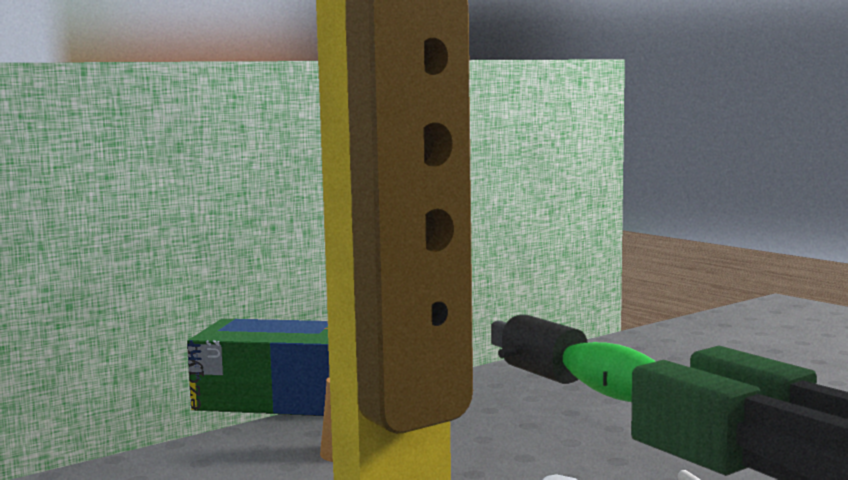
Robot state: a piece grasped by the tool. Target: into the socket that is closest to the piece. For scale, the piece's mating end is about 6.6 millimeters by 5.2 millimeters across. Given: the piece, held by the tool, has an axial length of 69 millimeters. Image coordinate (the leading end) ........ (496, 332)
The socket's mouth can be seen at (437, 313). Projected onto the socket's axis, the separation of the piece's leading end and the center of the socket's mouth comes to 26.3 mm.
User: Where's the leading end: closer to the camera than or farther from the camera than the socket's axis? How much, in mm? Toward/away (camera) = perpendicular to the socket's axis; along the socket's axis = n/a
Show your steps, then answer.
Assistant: Leading end at (496, 332), socket at (437, 313)
Gap along the axis ≈ 26.3 mm
Pushed straight in, it lands at (437, 313)
Its miss has a component of 0.0 px farther from the camera
Scale that way ≈ 2.87 px/mm
Offset = 0.0 / 2.87 = 0.0 mm
Final answer: 0.0 mm
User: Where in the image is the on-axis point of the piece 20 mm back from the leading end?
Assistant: (548, 349)
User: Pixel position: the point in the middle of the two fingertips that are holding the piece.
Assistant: (676, 390)
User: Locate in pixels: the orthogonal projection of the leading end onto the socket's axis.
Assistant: (496, 332)
